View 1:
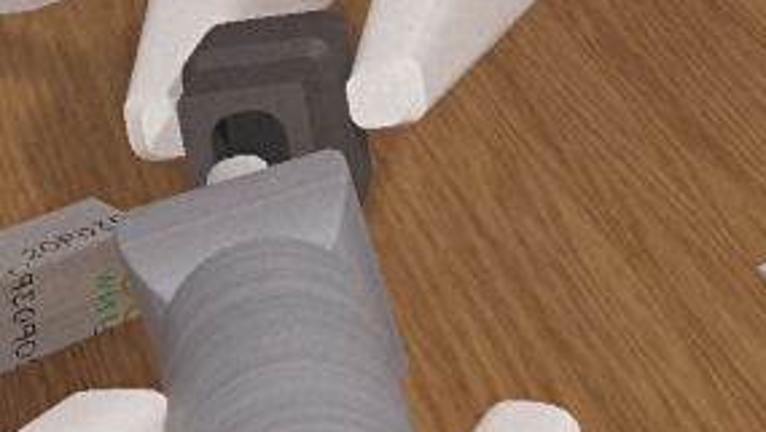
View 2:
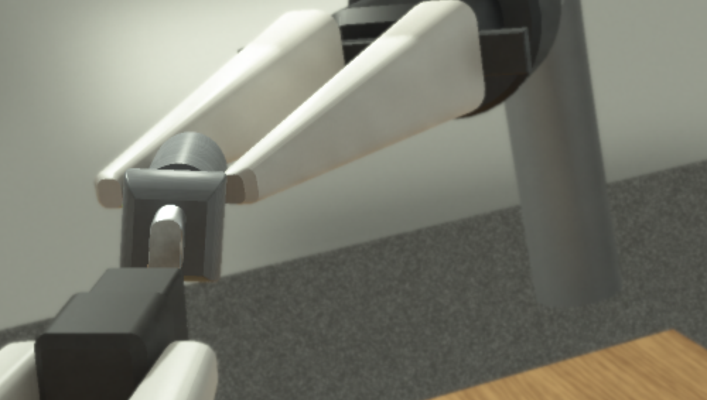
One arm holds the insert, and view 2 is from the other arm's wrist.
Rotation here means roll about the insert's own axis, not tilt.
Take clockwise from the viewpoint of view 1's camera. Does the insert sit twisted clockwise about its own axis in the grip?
no
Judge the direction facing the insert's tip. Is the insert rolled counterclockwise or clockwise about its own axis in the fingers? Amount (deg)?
11° clockwise
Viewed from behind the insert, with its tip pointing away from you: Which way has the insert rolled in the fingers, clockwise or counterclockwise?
counterclockwise
